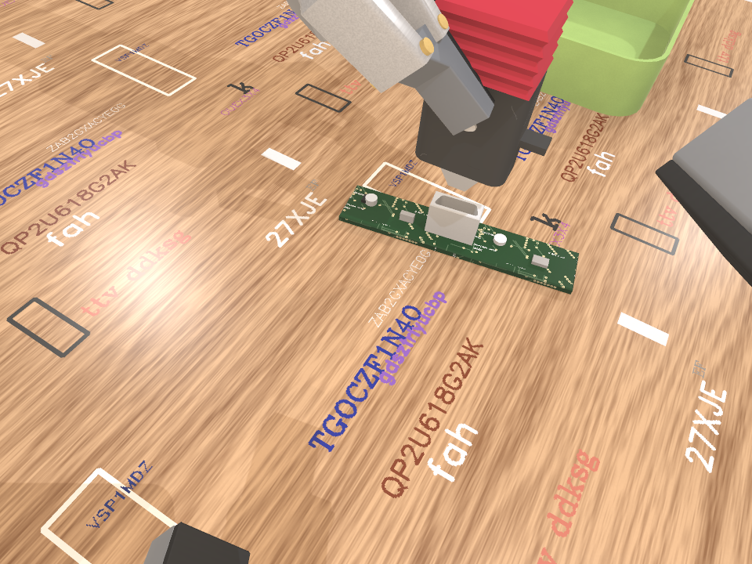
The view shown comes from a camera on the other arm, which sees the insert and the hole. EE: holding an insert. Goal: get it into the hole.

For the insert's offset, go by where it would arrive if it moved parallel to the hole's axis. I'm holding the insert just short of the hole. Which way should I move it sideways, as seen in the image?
Right.

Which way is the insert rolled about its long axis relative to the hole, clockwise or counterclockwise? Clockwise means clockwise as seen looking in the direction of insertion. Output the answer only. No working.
clockwise

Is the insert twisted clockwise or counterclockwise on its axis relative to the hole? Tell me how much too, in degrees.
7° clockwise

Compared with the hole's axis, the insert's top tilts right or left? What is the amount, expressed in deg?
0°

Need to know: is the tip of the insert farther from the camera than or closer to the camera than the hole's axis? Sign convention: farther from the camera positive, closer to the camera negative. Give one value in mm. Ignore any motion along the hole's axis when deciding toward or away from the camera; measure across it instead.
0.1

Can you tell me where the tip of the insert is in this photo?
(457, 186)

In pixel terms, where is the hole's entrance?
(457, 204)

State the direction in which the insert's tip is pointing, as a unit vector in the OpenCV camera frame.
[-0.07, 0.61, 0.79]

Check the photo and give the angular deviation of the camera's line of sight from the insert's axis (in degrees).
49

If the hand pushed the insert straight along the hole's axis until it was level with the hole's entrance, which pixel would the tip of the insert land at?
(453, 203)
